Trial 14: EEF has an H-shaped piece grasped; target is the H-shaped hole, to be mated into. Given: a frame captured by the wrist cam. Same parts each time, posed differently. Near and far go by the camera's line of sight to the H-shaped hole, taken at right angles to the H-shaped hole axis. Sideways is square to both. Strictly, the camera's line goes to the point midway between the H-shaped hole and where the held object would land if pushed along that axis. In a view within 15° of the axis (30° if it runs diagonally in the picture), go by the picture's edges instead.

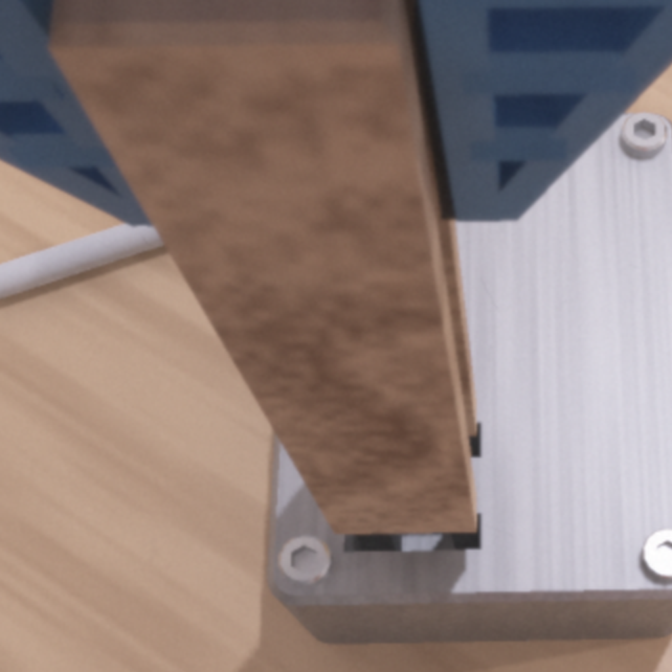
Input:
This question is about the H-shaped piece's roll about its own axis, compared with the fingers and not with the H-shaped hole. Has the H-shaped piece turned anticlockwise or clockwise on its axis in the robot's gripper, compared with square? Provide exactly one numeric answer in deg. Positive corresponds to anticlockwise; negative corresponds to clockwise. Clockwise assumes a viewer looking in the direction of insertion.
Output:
0

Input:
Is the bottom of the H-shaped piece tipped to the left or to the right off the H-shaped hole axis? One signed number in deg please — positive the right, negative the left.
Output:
0

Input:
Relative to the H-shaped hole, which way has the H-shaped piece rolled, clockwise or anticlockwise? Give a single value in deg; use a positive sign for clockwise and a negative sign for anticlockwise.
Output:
0
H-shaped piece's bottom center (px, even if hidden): (407, 468)

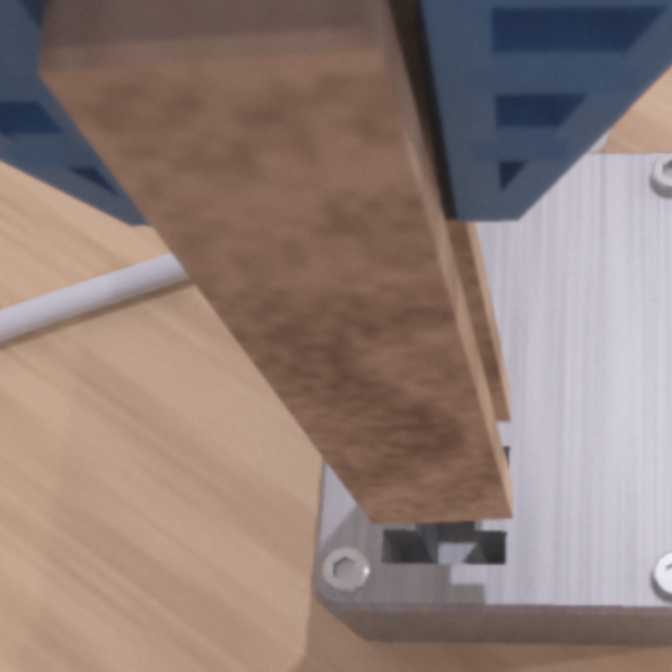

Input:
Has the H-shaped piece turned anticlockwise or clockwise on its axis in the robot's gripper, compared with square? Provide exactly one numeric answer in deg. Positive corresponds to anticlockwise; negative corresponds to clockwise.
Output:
1

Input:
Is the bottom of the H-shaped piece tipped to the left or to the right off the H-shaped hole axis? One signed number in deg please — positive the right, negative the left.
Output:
0

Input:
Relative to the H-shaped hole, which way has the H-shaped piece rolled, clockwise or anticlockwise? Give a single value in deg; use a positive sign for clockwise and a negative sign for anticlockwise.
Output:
-3

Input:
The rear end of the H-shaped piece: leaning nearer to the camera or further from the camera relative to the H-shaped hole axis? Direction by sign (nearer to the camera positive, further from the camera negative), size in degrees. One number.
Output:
0
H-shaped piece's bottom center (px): (443, 457)

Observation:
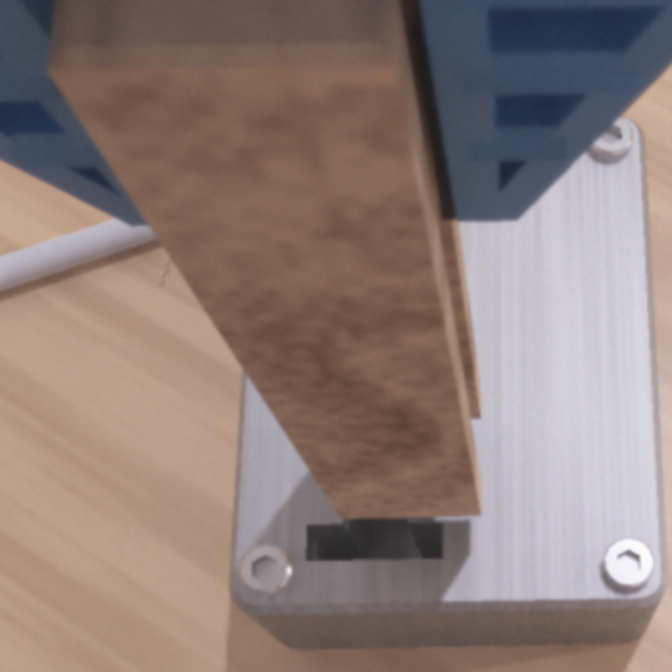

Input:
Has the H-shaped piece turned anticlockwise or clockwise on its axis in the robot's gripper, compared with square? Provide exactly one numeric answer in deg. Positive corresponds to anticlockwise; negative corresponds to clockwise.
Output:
0

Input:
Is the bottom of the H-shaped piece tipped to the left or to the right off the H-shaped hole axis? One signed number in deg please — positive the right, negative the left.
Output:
1

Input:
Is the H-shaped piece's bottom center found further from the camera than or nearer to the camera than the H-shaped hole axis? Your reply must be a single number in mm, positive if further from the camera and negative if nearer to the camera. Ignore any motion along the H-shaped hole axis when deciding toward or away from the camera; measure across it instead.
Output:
1.1

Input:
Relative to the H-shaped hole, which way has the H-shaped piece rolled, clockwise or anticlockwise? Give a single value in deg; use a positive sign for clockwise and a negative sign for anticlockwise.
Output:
0

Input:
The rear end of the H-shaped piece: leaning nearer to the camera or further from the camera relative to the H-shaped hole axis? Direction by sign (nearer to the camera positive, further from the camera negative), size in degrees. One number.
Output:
1
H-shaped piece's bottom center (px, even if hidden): (412, 452)

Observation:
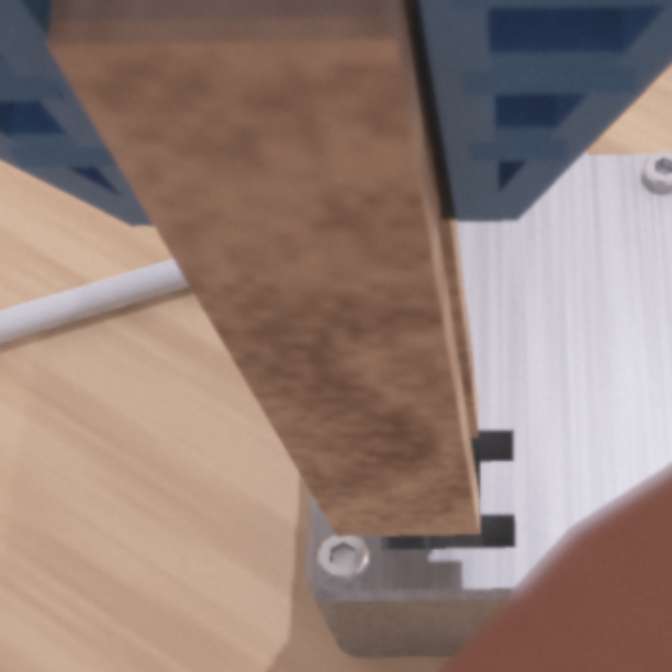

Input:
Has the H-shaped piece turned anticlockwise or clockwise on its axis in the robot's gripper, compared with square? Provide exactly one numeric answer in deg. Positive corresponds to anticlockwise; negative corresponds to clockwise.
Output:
0

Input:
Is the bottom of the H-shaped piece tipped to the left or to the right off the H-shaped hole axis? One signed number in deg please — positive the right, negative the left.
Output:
2

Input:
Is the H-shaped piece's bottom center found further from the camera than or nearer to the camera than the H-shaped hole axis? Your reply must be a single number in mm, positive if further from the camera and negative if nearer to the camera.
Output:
-1.6

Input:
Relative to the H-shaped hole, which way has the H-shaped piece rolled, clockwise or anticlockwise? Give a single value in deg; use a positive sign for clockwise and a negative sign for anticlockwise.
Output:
0

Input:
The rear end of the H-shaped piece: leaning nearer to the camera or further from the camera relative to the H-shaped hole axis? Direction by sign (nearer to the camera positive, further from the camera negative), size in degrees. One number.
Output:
6
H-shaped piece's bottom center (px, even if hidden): (410, 471)

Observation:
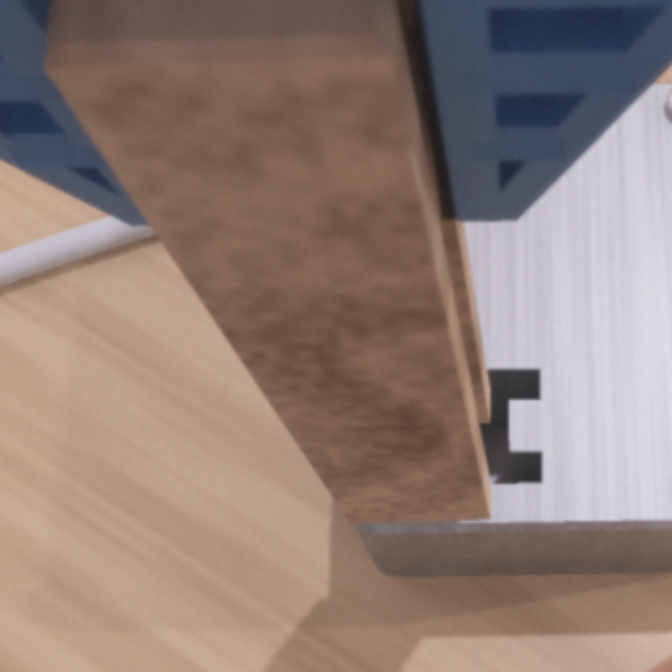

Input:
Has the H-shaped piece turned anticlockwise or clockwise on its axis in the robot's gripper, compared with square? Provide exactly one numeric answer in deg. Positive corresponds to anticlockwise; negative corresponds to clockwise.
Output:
0

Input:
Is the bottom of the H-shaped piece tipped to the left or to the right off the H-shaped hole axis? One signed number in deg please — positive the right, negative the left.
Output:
1

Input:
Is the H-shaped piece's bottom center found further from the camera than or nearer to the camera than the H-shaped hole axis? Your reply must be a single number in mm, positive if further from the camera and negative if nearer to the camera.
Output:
-9.5

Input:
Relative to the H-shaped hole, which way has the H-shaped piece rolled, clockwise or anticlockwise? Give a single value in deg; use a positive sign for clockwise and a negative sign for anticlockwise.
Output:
0

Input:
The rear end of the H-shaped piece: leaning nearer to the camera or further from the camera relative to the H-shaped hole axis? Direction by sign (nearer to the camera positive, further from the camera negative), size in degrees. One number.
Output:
0
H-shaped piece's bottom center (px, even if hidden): (421, 457)

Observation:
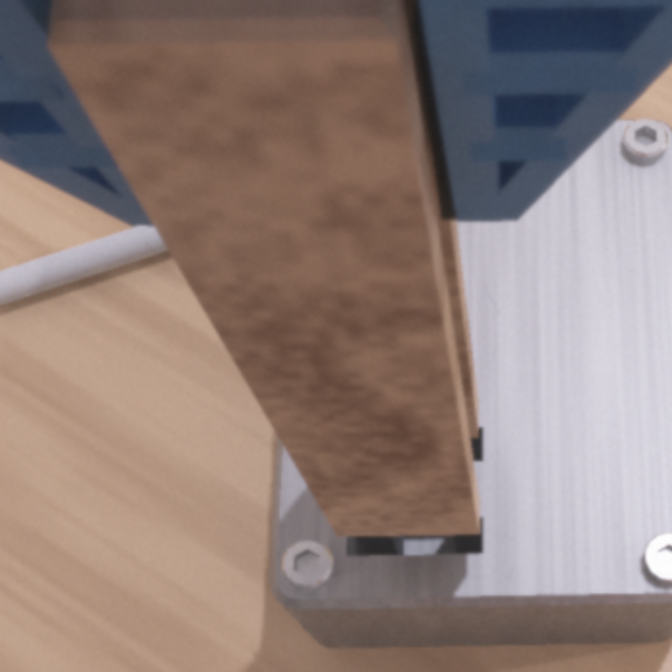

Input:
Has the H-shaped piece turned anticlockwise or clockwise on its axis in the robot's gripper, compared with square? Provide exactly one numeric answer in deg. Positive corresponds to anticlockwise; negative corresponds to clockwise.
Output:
0

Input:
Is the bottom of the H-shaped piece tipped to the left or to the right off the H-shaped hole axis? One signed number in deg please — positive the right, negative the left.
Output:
0

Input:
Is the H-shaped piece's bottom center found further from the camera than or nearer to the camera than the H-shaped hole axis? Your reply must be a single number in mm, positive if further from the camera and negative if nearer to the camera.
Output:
0.0

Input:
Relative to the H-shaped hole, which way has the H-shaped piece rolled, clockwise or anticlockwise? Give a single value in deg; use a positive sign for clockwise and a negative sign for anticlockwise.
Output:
0

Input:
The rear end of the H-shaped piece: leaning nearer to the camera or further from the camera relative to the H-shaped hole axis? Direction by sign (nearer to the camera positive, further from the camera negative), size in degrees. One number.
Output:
0
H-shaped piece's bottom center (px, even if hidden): (410, 471)

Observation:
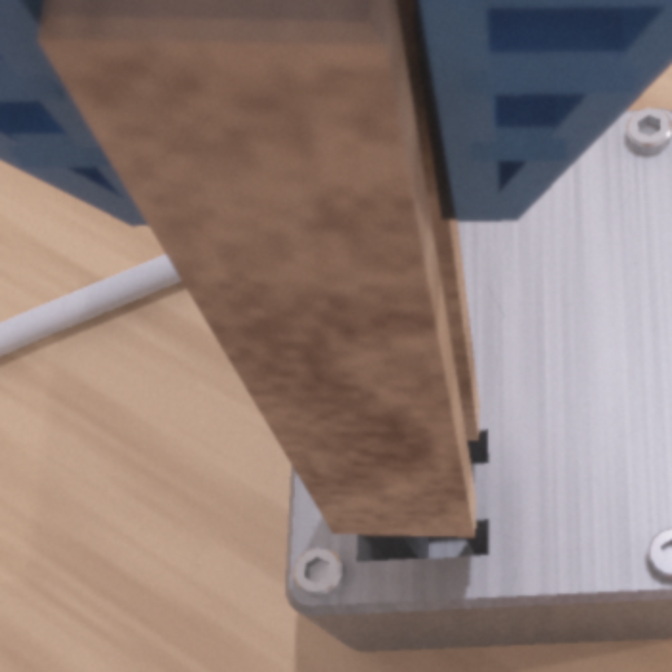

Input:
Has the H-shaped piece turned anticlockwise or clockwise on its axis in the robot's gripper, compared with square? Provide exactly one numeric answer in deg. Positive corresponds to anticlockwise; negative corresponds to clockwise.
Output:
-2

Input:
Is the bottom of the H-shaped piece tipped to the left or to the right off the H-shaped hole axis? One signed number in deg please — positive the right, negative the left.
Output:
-7

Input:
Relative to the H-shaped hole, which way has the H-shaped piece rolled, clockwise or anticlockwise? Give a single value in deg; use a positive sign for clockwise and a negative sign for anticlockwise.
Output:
2

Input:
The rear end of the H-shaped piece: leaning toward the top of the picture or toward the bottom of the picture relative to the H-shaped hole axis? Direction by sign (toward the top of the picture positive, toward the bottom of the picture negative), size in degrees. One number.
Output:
0
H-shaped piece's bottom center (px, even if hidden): (408, 471)

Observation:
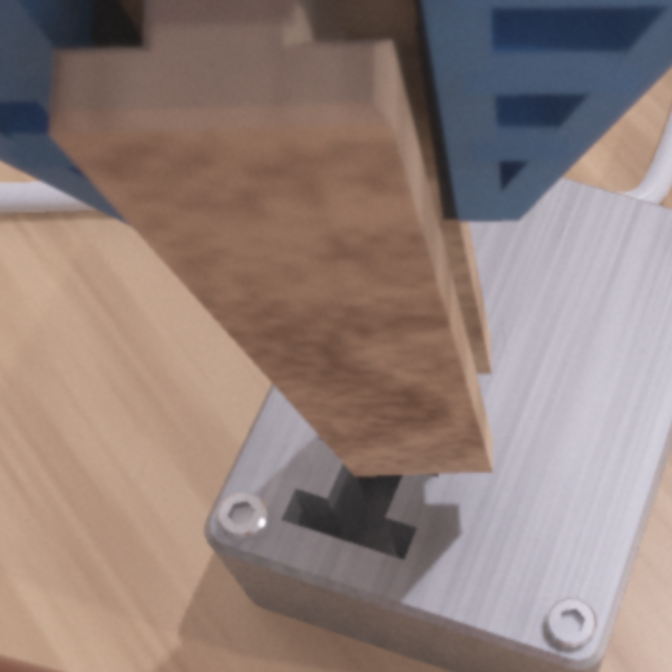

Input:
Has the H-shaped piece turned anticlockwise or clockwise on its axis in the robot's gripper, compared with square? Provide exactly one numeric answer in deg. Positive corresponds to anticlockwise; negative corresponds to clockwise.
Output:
0

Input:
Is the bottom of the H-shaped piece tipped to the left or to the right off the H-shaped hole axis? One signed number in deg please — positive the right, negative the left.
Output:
5

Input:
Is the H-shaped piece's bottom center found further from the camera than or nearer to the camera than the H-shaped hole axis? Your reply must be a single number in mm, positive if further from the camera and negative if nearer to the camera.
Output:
2.5

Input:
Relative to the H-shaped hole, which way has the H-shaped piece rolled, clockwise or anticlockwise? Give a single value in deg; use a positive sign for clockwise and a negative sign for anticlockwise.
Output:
-20

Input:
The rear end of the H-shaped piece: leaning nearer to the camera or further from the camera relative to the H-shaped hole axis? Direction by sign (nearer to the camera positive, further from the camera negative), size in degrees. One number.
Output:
11
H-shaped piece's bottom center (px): (424, 408)
